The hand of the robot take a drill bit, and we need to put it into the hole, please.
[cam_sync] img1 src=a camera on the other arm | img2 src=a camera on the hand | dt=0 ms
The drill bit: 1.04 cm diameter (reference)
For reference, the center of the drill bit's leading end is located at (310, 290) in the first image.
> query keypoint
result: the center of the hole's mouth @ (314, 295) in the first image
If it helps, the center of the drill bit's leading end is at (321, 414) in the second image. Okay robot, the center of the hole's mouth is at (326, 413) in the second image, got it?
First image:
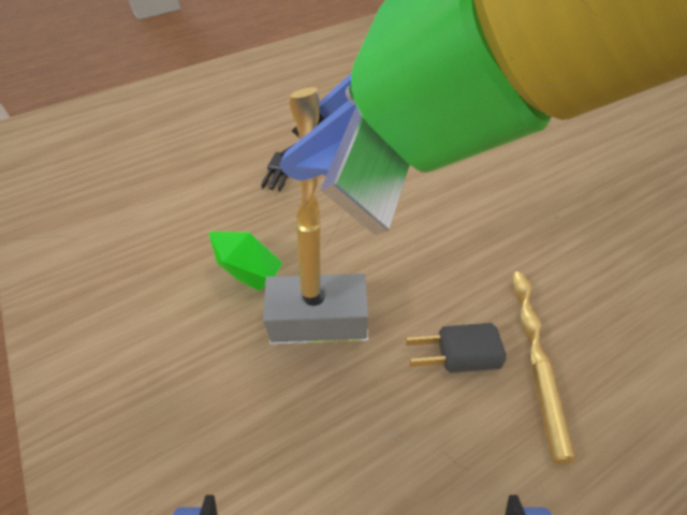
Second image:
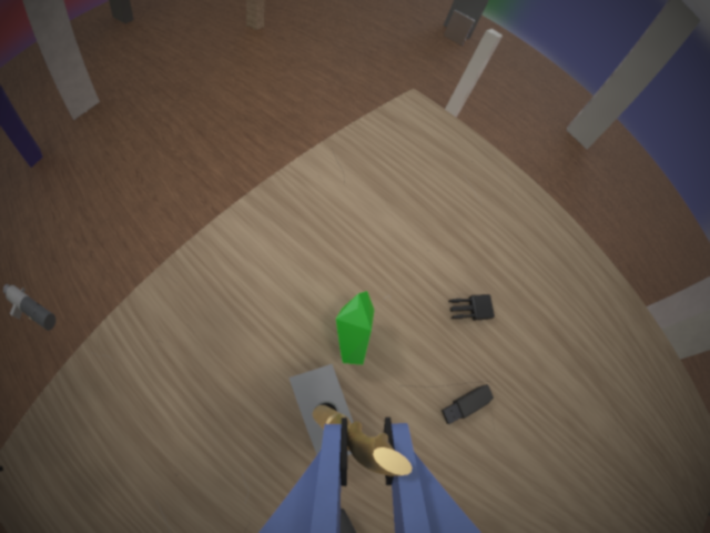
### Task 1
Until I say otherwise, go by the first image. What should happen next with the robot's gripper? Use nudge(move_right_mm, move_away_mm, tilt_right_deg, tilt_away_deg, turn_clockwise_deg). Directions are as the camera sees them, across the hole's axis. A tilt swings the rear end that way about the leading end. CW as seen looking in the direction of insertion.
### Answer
nudge(1.4, 2.5, -4, -7, 0)
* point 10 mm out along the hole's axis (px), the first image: (312, 285)
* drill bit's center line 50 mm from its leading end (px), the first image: (308, 219)
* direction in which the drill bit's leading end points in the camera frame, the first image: [-0.03, 0.67, 0.74]
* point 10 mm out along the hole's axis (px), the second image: (327, 414)
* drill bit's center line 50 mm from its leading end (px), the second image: (339, 426)
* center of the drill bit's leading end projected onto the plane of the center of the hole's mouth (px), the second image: (321, 412)
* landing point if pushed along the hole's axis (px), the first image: (311, 299)
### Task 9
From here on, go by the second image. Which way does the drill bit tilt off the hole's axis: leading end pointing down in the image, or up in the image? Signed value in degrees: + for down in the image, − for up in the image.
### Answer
-1
